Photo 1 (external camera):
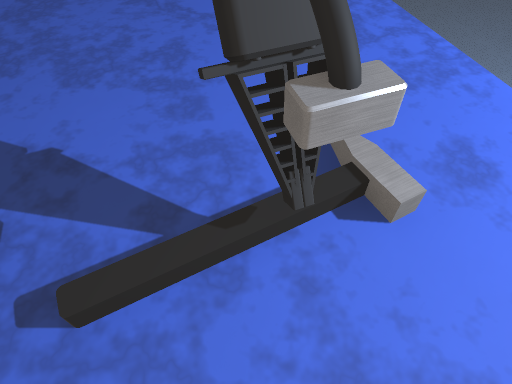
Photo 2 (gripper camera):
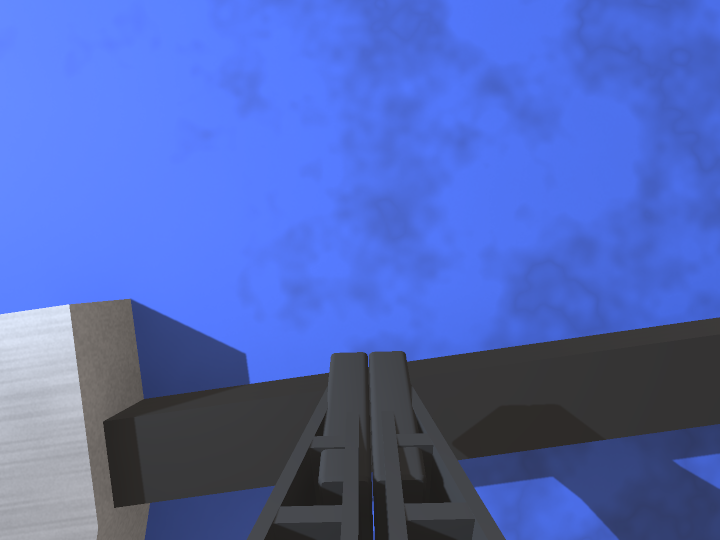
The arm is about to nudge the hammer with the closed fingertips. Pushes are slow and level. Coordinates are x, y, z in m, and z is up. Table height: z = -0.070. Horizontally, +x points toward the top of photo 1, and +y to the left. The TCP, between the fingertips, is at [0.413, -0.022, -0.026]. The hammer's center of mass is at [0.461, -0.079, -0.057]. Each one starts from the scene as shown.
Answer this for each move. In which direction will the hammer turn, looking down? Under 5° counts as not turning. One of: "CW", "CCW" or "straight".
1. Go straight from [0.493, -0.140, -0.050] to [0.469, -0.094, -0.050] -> straight
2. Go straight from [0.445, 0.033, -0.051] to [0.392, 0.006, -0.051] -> CCW
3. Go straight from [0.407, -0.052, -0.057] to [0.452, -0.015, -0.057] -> CW
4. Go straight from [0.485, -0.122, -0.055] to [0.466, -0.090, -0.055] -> straight
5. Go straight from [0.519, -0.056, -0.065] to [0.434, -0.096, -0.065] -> CW
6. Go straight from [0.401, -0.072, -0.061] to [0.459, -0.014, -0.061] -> CW
